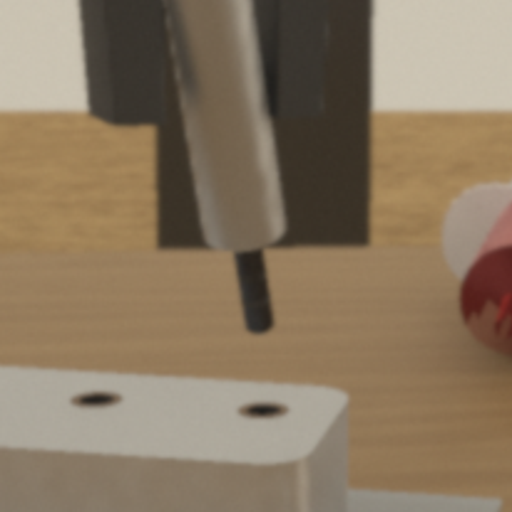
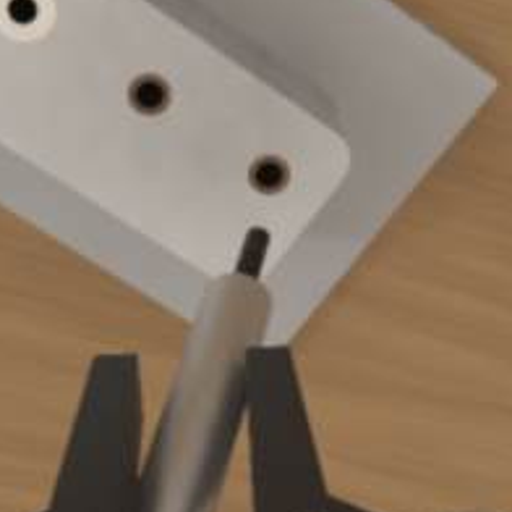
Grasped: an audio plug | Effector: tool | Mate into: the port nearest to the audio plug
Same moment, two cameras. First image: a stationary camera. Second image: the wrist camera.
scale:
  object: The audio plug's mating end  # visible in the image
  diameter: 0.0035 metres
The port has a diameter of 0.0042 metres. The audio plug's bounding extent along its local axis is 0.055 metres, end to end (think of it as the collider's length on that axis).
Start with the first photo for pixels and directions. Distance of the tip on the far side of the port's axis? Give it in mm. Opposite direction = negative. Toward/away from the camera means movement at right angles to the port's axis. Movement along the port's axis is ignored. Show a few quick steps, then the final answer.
The first photo: tip at (260, 328), port at (263, 410)
The second photo: tip at (259, 234), port at (269, 174)
Let g be the gap along the axis, d the offset away from the first photo's camera, and s the offset to the right in the first photo
s ≈ -0.3 mm
In the first photo it looks 9.8 mm out along the axis: 0.95 g + 0.32 d = 9.8
In the second photo it looks 8.0 mm out along the axis: 0.37 g - 0.82 d + 0.43 s = 8.0
Solving: g = 11.9 mm, d = -4.6 mm
Final answer: -4.6
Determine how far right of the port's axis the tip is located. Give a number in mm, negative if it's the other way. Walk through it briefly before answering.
Tip at (260, 328), port at (263, 410)
Gap along the axis ≈ 11.9 mm
Pushed straight in, it lands at (260, 422)
Its miss has a component of 2.9 px left
Scale that way ≈ 8.3 px/mm
Offset = 2.9 / 8.3 = 0.3 mm
Final answer: -0.3
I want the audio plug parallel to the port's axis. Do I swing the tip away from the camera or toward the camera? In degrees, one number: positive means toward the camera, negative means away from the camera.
18
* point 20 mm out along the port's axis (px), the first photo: (263, 255)
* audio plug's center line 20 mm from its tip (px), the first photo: (237, 186)
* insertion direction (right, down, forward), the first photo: [-0.04, 0.98, 0.20]
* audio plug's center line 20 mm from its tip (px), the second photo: (228, 331)
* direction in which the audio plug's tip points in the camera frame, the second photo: [0.19, -0.58, 0.79]
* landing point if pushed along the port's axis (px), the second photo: (255, 201)
